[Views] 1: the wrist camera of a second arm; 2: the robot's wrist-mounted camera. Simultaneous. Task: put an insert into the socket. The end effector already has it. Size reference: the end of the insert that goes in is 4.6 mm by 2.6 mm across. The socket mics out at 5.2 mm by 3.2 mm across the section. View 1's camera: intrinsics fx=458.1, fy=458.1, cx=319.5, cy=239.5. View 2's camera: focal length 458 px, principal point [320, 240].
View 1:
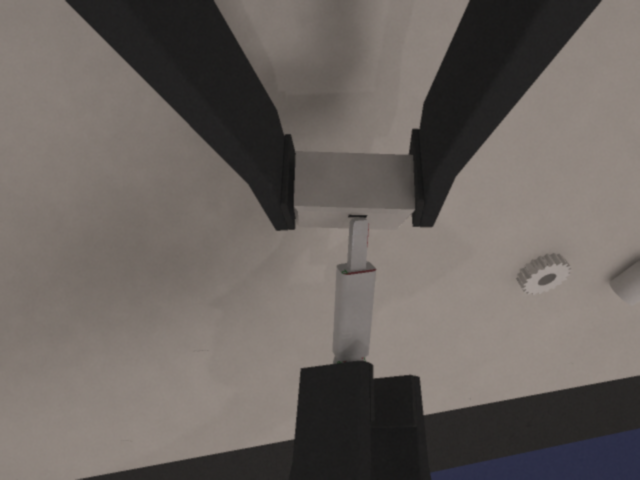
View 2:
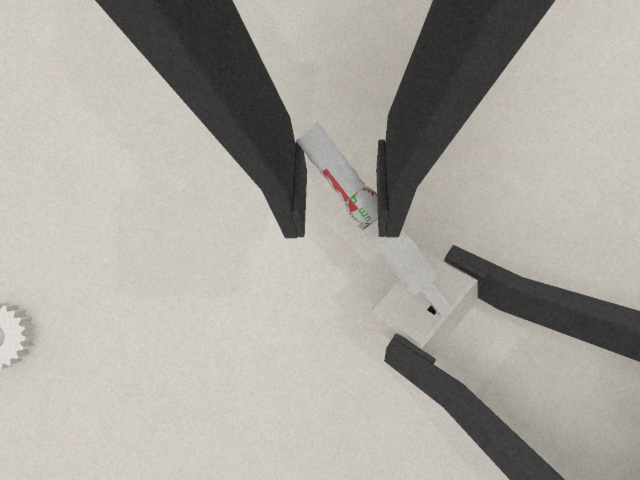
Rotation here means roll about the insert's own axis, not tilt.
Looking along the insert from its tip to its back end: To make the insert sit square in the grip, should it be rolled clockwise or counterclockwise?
counterclockwise
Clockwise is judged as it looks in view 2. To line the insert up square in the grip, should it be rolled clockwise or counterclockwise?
clockwise
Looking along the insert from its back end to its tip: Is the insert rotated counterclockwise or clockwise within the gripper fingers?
counterclockwise
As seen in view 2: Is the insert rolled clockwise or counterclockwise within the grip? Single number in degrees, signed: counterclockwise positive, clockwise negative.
18
